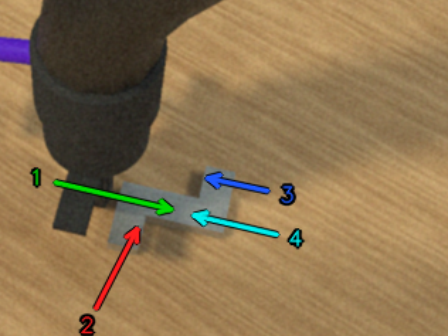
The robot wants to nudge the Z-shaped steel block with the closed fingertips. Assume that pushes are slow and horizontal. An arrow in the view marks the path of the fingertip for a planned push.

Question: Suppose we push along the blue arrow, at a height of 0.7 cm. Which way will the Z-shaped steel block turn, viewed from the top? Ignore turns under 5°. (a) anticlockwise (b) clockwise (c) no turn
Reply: a
